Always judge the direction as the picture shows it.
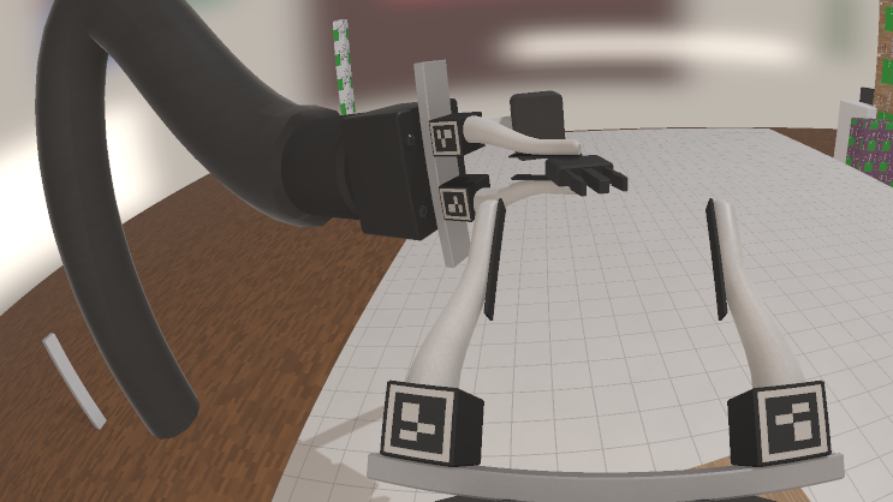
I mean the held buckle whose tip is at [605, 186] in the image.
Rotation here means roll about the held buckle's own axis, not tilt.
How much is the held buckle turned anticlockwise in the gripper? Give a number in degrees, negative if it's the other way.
-4
